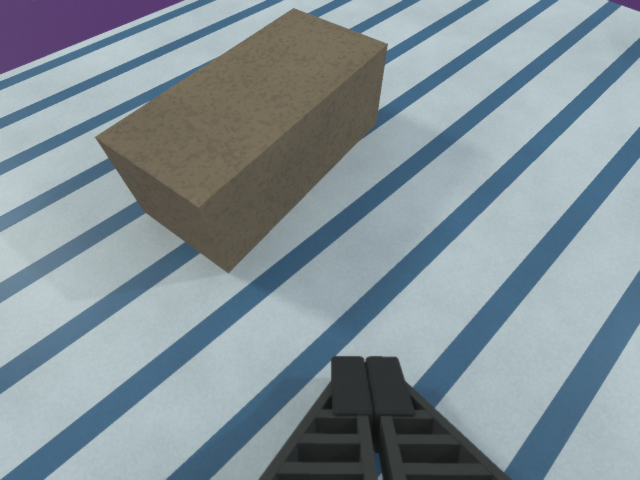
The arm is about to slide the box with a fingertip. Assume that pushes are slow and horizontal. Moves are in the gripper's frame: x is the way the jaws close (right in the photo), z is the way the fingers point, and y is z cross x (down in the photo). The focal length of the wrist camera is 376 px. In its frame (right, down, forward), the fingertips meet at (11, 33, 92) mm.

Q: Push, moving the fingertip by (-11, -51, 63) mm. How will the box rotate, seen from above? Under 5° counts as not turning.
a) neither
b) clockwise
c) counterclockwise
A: c

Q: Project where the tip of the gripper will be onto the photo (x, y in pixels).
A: (320, 143)

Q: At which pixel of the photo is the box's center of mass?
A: (263, 129)

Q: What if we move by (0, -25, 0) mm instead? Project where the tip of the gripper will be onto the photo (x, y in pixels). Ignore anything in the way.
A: (368, 279)

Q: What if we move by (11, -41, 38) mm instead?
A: (391, 182)

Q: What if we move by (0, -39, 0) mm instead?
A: (370, 221)
